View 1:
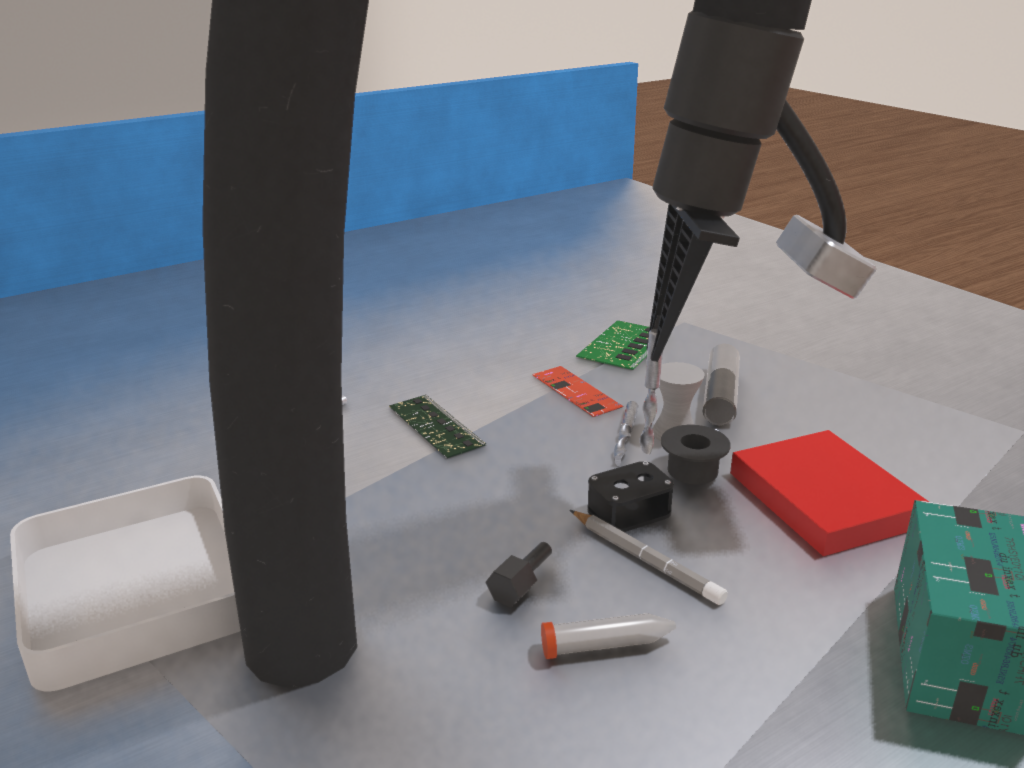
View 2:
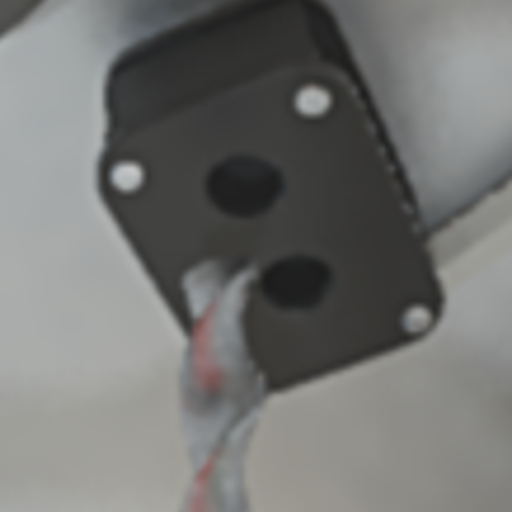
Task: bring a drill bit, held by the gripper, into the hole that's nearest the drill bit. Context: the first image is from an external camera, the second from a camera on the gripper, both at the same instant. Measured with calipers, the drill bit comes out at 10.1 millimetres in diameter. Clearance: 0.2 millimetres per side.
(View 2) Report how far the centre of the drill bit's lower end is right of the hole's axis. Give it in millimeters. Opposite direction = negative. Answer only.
-4
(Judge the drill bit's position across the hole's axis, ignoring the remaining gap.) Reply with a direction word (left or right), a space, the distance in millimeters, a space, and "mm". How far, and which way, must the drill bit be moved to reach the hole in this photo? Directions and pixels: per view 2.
right 4 mm
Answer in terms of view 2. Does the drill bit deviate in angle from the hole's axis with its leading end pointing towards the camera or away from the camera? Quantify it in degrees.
2 deg away
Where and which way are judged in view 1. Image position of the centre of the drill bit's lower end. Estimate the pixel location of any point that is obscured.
[645, 451]
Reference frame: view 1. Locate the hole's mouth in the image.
[644, 476]
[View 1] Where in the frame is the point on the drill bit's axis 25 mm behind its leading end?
[648, 418]
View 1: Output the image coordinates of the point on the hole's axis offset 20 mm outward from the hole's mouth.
[646, 452]
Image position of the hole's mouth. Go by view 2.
[244, 189]
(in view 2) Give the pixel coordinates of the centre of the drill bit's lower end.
[222, 273]
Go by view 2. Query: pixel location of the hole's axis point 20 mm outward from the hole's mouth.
[253, 281]
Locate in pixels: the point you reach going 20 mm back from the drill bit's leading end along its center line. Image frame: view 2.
[222, 378]
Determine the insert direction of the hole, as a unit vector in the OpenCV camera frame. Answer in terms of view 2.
[-0.04, -0.47, 0.88]
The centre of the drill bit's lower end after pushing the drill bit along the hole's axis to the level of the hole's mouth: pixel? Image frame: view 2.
[217, 188]
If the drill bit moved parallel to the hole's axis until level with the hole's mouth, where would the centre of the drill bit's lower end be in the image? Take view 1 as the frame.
[644, 473]
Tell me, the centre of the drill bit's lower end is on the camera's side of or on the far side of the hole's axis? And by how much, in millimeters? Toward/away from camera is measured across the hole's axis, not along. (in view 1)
4 mm to the far side
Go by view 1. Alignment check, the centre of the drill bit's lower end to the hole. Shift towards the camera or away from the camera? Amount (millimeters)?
4 mm towards
